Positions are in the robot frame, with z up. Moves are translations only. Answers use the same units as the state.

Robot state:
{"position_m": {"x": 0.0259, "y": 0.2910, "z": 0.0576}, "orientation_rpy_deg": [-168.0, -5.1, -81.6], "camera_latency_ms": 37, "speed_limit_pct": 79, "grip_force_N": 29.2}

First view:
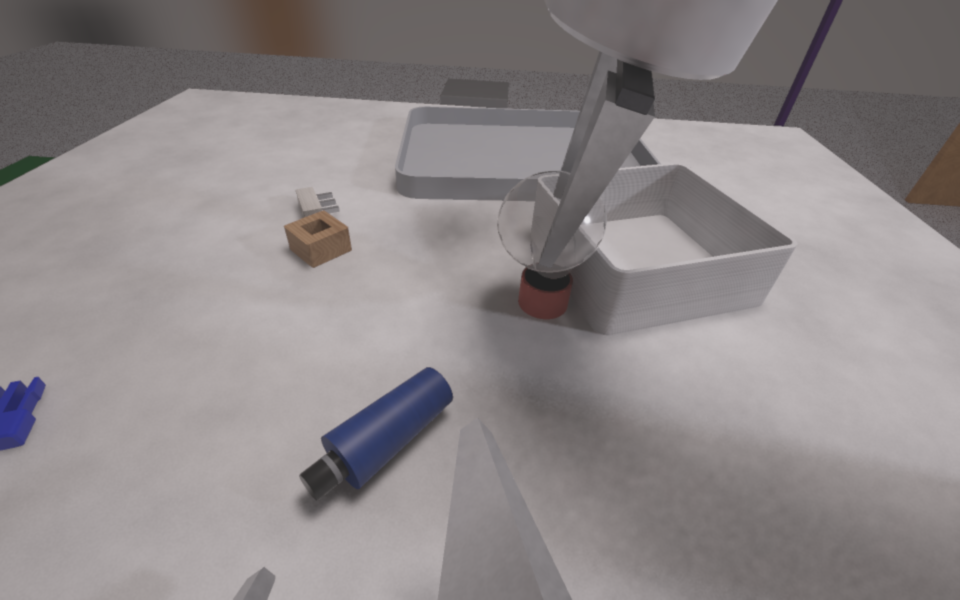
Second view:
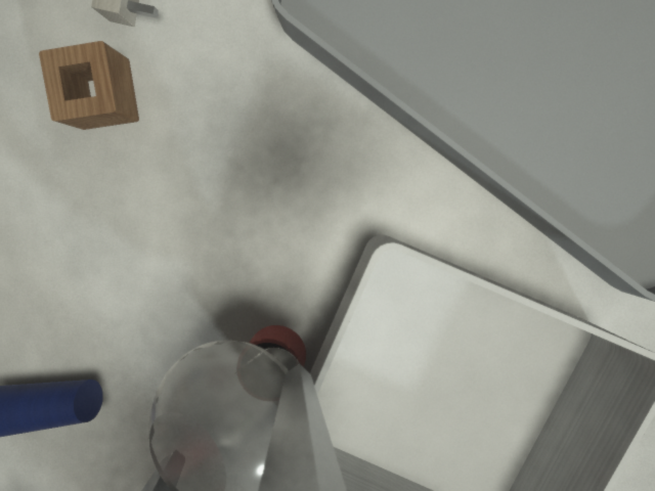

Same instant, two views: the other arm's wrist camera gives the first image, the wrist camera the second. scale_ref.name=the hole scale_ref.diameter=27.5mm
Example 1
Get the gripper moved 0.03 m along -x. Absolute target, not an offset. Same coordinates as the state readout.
{"x": -0.0041, "y": 0.2910, "z": 0.0576}

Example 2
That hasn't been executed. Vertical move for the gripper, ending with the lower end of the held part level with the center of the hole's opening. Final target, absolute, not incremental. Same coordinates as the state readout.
{"x": 0.0259, "y": 0.2910, "z": 0.0507}
